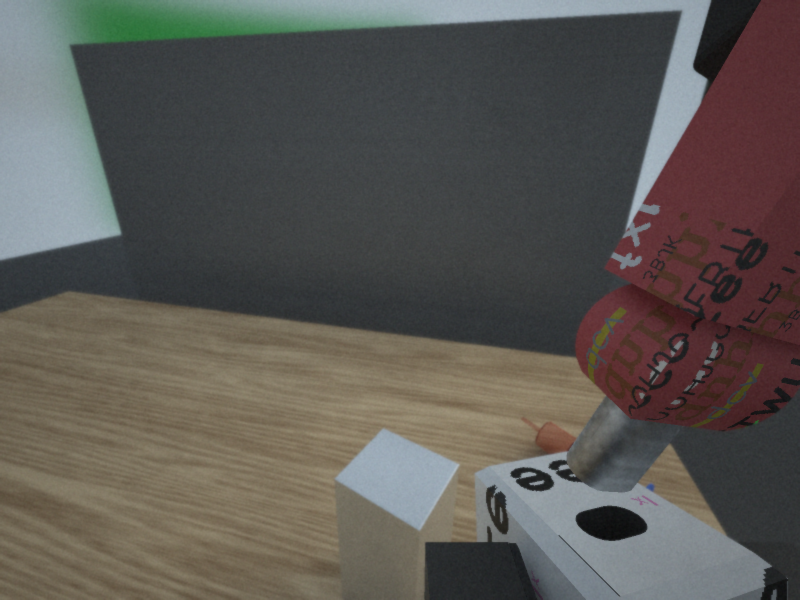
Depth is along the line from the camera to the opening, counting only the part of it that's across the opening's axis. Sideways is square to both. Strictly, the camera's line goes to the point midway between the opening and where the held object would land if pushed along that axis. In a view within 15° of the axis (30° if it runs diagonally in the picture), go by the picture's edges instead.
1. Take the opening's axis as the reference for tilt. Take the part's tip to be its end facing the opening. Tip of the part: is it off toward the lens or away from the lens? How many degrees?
Away from the lens, 7°
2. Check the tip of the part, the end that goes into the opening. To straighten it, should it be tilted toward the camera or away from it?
Toward the camera
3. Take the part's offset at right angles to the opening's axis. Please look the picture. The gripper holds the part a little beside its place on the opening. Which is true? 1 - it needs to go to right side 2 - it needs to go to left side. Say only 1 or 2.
1
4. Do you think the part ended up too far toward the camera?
Yes
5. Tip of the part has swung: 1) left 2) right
1
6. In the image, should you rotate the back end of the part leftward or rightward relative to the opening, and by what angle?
Leftward, 28°
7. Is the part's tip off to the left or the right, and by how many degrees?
The left, 28°
